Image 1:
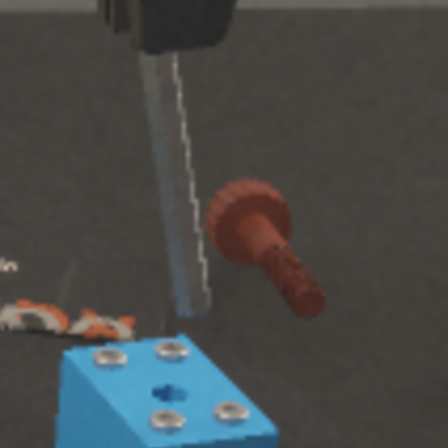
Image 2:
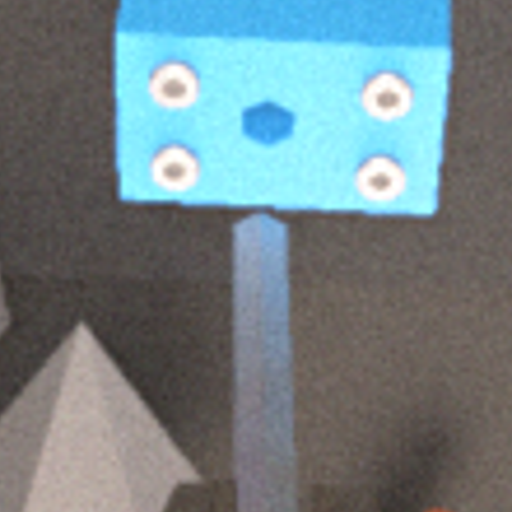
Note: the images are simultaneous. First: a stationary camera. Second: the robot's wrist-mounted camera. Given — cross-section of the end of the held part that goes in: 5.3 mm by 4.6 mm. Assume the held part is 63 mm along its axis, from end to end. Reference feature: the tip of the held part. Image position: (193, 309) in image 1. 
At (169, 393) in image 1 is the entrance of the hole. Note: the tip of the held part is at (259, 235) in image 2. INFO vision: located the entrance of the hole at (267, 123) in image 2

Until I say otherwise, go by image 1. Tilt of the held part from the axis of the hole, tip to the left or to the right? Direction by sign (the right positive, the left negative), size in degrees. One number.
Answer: 12

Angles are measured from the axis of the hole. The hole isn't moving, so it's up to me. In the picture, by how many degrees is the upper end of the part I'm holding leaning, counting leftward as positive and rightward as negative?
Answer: 12°

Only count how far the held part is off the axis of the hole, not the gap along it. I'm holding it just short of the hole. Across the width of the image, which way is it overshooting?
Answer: To the right.

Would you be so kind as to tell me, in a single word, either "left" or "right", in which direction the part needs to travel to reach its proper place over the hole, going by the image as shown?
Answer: left

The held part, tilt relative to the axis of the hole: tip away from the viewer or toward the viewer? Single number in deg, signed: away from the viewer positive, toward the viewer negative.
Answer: 3

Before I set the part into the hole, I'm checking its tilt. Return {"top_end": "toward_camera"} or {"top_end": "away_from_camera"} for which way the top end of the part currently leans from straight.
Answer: {"top_end": "toward_camera"}

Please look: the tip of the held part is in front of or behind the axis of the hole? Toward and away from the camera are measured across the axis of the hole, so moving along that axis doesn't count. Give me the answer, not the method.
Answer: behind
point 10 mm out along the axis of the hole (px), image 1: (175, 332)
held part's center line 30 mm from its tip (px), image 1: (166, 120)
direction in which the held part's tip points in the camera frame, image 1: [0.18, 0.90, 0.38]
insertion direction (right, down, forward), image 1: [-0.03, 0.92, 0.38]
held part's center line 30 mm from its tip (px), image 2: (263, 425)
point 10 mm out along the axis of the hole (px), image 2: (262, 191)
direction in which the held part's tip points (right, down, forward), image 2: [-0.03, -0.48, 0.88]
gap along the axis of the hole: 13.3 mm
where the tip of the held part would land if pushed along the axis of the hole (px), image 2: (266, 143)
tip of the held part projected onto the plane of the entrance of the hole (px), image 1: (185, 392)
